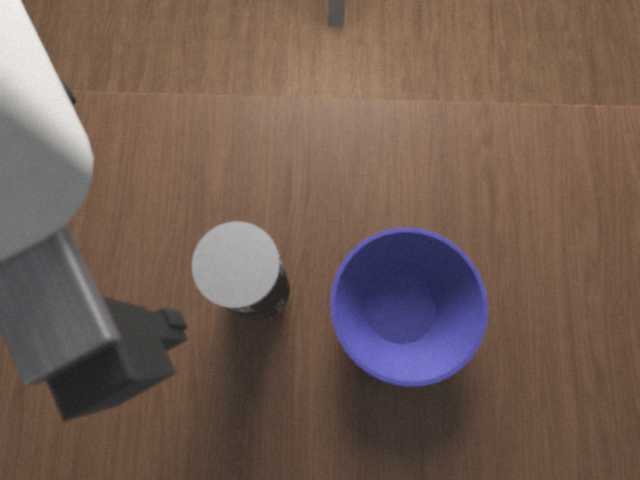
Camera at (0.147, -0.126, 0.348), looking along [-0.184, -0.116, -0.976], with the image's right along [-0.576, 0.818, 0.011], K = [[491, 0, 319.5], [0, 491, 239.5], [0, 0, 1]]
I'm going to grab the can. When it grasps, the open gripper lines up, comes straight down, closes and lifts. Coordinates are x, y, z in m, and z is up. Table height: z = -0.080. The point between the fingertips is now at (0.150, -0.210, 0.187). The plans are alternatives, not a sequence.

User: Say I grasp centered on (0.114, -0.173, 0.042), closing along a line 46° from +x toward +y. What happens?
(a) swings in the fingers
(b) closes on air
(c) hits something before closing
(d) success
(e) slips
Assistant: e

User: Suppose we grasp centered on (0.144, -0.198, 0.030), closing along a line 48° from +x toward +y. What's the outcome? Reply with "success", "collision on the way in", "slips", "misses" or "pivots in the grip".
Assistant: success

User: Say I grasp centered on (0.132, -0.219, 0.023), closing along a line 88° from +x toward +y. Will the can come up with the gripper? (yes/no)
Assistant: no

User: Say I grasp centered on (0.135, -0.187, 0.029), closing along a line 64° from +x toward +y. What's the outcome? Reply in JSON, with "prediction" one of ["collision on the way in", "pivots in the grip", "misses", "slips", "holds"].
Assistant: {"prediction": "holds"}

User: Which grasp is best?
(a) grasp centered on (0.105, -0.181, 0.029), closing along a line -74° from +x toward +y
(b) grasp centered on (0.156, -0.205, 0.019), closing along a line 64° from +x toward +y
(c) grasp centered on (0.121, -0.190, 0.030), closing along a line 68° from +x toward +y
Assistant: (c)

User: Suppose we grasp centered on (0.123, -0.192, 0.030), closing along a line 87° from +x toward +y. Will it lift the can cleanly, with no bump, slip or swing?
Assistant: Yes.

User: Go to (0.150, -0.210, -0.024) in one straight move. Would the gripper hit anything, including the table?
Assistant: Yes

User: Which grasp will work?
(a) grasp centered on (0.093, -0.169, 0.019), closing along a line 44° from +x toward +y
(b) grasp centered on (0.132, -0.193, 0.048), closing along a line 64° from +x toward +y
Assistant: (b)

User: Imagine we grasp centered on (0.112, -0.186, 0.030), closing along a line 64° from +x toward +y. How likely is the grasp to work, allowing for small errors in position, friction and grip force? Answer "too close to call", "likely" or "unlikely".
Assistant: too close to call

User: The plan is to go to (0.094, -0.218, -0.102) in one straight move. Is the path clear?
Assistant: No.
